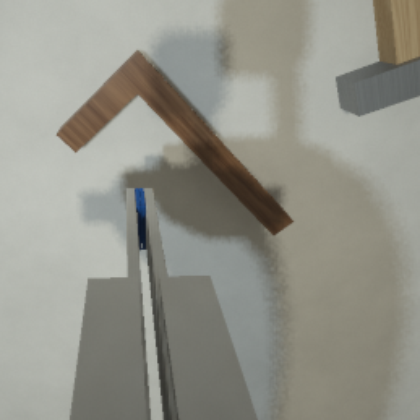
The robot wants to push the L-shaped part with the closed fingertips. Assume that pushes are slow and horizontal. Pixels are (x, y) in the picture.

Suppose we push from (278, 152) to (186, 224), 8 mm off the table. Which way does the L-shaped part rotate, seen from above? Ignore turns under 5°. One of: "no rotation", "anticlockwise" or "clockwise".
clockwise

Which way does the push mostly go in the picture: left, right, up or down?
left
